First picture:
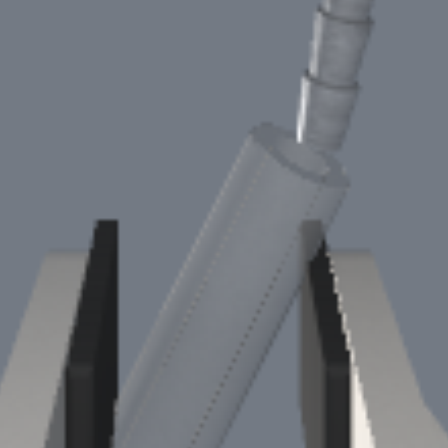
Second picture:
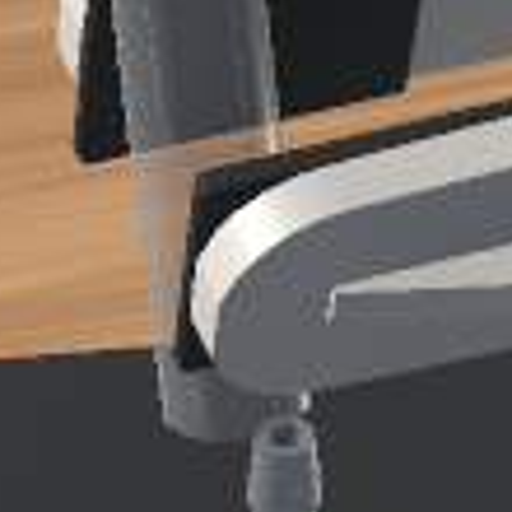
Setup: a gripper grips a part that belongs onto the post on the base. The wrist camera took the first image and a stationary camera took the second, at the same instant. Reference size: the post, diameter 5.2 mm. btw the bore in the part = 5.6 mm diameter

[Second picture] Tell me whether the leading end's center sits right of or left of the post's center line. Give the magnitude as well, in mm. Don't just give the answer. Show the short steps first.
Leading end at (237, 409), post at (285, 434)
Gap along the axis ≈ 2.8 mm
Pushed straight on, it lands at (237, 440)
Its miss has a component of 47.6 px left
Scale that way ≈ 14.56 px/mm
Offset = 47.6 / 14.56 = 3.3 mm
Final answer: 3.3 mm left
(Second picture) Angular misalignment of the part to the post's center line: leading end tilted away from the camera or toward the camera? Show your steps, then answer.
If it were straight, the part would be seen about 50° from end-on
It's seen about 63° from end-on
Its tail end leans 63 - 50 = 13° away from the camera, so its leading end points toward the camera
Final answer: Toward
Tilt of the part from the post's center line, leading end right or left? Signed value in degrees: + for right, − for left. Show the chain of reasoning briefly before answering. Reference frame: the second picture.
Leading end at (237, 409)
20 mm back along its center line: (205, 141)
If it were straight, that would be at (238, 174)
The difference has a component of 33.7 px left
At about 15.13 px/mm, that's 33.7 / 15.13 = 2.2 mm
Its tail end leans asin(2.2 / 20) = 6° that way, so its leading end points right
Final answer: 6
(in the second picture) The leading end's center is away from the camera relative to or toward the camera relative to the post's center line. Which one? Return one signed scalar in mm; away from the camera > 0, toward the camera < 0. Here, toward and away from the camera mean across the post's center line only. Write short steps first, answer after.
The second picture: leading end at (237, 409), post at (285, 434)
The first picture: leading end at (301, 155), post at (318, 141)
Let g be the gap along the axis, d the offset away from the second picture's camera, and s the offset to the right in the second picture
s ≈ -3.3 mm
In the second picture it looks 1.7 mm out along the axis: 0.76 g + 0.65 d = 1.7
In the first picture it looks -1.3 mm across the axis (right is positive): -0.85 d + 0.53 s = -1.3
Solving: g = 2.7 mm, d = -0.5 mm
Final answer: -0.5
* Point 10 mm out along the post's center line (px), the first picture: (296, 251)
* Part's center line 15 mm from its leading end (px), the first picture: (229, 300)
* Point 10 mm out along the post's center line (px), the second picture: (286, 321)
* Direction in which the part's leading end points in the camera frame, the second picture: [0.08, 0.94, 0.33]
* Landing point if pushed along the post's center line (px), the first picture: (307, 125)
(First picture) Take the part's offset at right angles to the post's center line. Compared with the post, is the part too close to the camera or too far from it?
Too far
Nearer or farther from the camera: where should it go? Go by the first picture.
nearer
